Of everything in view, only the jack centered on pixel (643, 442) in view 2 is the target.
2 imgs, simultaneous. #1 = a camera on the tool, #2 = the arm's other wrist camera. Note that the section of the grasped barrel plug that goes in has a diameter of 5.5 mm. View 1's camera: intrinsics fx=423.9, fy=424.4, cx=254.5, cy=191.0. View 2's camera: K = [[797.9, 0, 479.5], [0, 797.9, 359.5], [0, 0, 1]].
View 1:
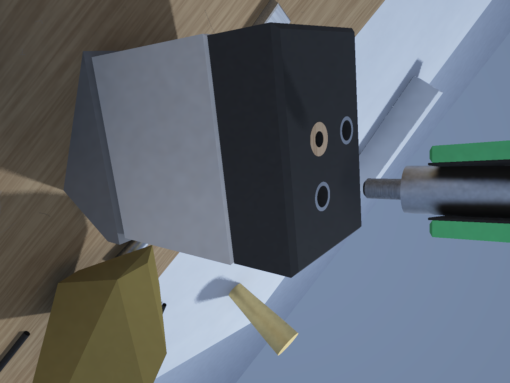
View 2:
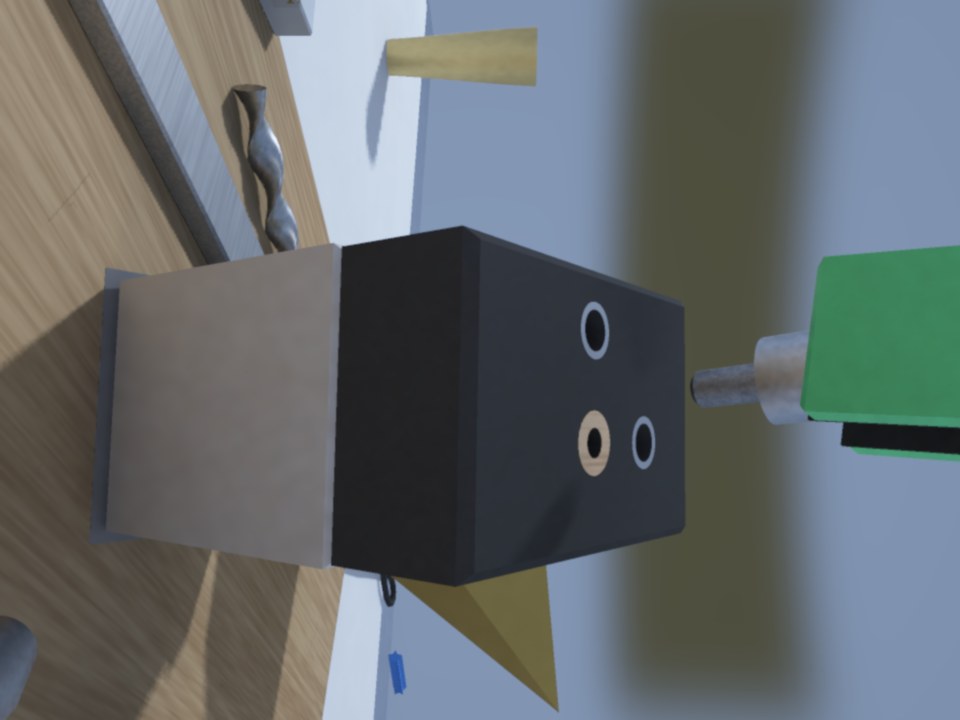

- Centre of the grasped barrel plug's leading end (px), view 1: (365, 188)
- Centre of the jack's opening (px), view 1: (322, 196)
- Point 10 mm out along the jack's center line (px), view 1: (356, 200)
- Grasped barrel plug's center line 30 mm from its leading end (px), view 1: (489, 191)
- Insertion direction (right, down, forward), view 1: [-0.78, -0.08, 0.62]
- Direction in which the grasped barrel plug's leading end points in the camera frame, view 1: [-0.84, -0.03, 0.55]
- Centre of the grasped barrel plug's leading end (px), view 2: (695, 390)
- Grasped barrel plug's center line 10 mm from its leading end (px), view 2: (763, 381)
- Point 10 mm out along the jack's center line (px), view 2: (706, 444)
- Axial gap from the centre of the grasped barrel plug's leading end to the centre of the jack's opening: 9 mm
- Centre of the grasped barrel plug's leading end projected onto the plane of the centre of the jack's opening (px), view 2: (640, 390)
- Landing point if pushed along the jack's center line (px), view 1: (336, 185)

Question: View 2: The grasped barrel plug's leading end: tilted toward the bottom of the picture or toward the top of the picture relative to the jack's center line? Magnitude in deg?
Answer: Down, 6°

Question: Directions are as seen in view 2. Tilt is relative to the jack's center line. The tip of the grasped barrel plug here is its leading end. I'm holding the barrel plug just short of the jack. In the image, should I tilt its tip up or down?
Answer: Up

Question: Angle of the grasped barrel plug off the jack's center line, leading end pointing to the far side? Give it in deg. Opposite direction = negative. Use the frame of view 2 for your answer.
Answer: 1

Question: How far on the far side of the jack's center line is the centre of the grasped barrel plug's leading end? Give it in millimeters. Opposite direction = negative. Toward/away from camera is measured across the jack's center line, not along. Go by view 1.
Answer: 7

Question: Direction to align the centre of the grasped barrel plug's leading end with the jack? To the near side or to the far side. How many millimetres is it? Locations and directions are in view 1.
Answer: Near side, 7 mm

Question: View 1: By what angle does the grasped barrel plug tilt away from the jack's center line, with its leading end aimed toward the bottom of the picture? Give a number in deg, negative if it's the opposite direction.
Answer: 3

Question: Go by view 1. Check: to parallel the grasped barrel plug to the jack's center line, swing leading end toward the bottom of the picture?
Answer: No
